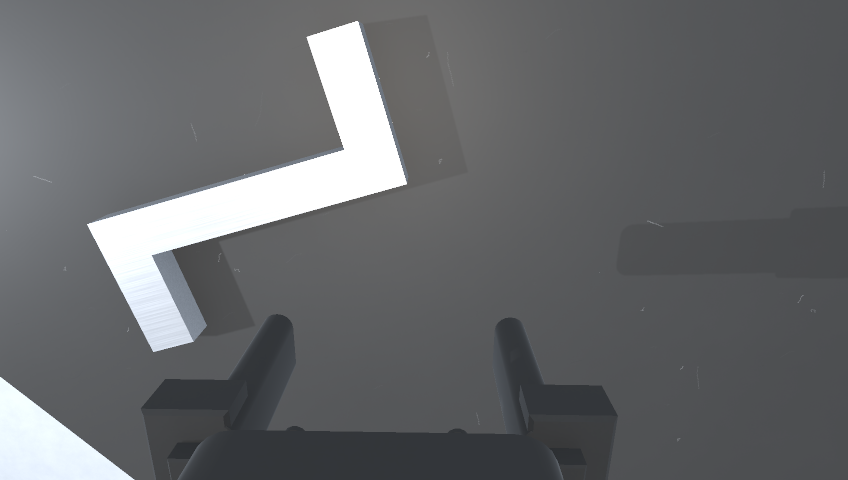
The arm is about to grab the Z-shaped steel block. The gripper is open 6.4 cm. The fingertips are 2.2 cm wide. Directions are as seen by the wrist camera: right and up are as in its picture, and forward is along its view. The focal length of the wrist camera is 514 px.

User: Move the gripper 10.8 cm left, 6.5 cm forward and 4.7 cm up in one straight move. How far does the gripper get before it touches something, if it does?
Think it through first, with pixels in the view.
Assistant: Path of the gripper's tip: (394, 346) to (160, 210)
Height above the table: 7.6 cm to 0.0 cm
After 10.9 cm, a finger hits the Z-shaped steel block at (289, 216).
Answer: About 10.9 cm
